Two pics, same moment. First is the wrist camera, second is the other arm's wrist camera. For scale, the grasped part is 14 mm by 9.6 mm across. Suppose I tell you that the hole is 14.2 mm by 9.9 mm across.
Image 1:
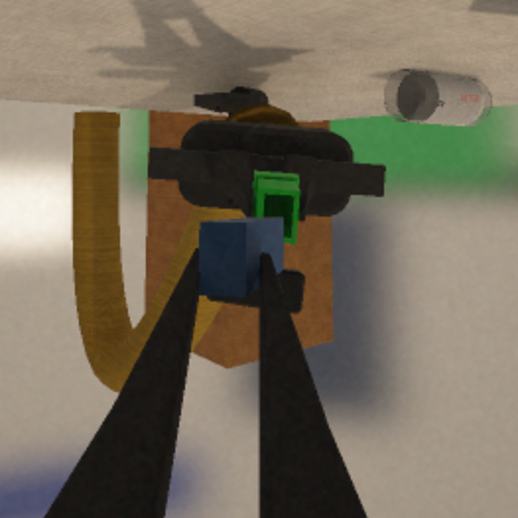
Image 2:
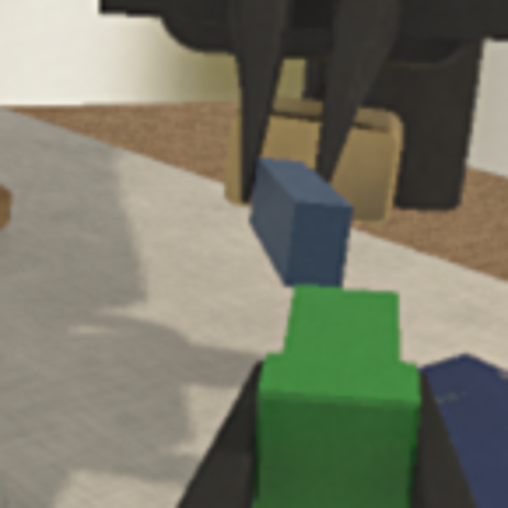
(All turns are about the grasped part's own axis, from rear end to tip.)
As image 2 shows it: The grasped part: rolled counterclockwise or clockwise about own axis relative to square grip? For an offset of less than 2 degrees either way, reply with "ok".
clockwise
